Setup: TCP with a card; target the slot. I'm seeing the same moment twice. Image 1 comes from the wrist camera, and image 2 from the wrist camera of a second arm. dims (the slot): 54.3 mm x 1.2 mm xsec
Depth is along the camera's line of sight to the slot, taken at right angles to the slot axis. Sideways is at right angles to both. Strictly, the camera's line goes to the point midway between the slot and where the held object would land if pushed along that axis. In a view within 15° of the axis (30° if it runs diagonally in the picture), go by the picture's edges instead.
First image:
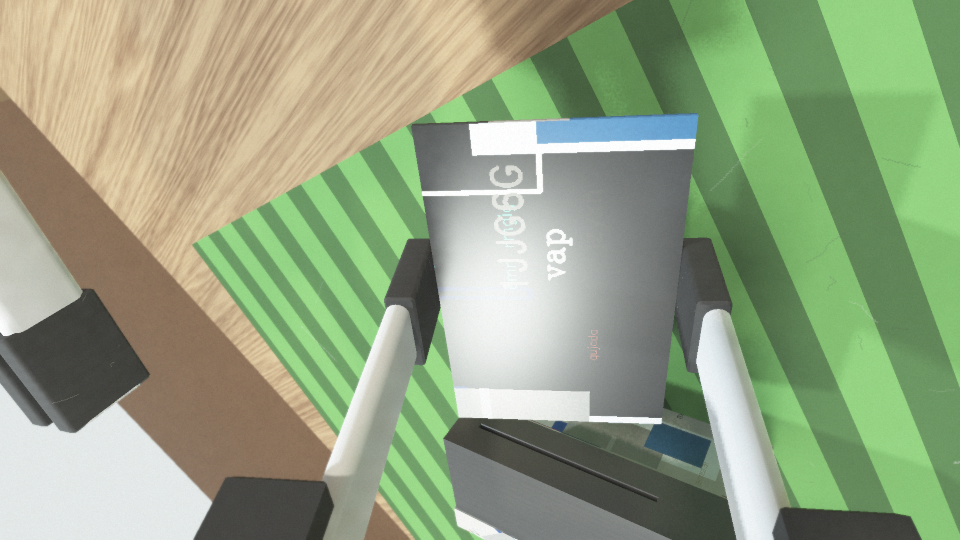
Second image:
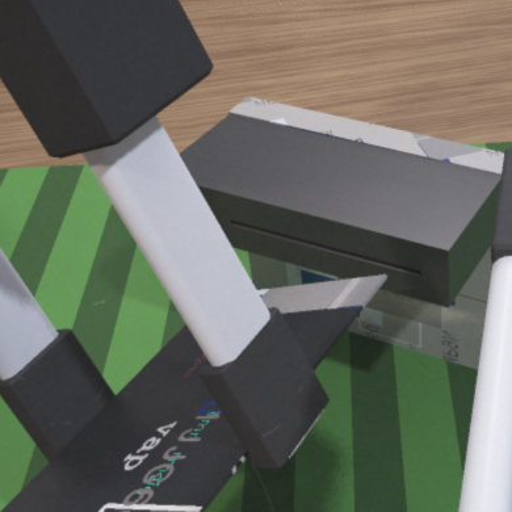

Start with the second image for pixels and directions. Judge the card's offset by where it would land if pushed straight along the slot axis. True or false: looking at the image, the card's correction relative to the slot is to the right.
False

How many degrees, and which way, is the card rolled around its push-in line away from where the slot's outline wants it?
24° counterclockwise.
